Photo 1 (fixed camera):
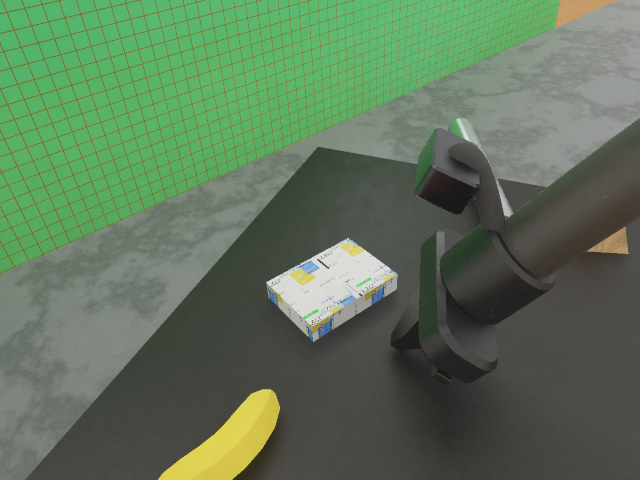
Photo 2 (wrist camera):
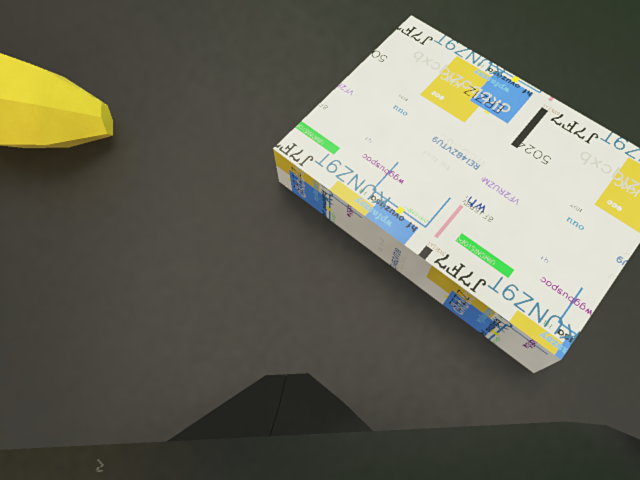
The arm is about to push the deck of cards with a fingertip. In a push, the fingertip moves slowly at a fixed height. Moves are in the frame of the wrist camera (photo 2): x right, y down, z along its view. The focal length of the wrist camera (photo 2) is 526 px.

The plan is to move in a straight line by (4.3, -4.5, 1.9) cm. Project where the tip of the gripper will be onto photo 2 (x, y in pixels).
(442, 214)

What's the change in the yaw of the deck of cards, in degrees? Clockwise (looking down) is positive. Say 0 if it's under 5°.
0
